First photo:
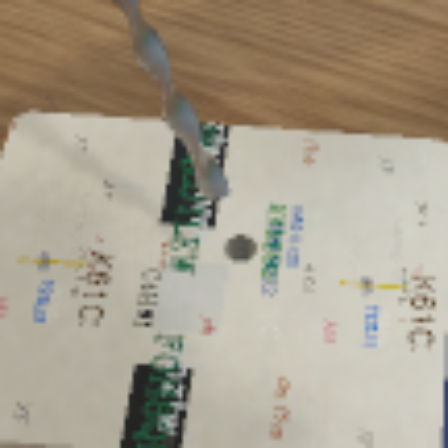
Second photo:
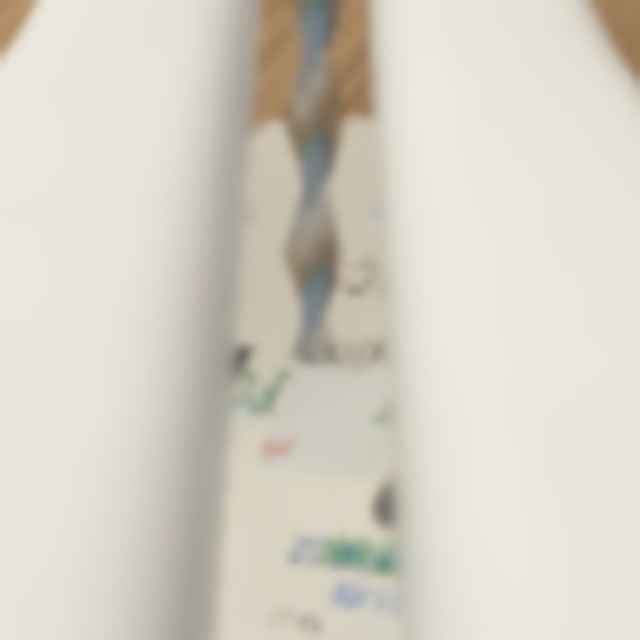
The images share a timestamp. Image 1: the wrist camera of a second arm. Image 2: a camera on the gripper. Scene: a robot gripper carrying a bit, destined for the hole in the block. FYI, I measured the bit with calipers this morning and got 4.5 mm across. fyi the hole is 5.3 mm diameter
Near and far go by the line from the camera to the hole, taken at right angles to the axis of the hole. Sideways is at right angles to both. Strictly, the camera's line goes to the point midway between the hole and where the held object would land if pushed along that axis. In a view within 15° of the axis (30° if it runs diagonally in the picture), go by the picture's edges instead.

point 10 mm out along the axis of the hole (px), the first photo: [238, 210]
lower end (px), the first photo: [217, 195]
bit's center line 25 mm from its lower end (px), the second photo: [314, 60]
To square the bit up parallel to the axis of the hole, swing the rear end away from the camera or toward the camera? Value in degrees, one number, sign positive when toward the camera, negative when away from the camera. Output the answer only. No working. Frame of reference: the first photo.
25
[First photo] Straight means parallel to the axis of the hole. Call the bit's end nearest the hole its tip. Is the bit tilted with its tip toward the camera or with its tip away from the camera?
It's tilted 25° with its tip toward the camera.
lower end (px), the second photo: [311, 348]
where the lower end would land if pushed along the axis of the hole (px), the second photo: [399, 468]
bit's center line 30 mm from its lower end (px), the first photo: [135, 20]
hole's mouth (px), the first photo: [240, 248]
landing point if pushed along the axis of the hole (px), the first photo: [222, 253]
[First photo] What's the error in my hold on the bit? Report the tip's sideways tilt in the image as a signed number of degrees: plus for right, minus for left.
19°
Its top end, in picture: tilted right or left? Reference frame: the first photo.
left
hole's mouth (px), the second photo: [399, 499]
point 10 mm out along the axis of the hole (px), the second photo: [340, 419]
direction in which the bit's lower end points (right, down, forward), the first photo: [0.35, 0.80, 0.48]
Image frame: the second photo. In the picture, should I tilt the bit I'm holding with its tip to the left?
No
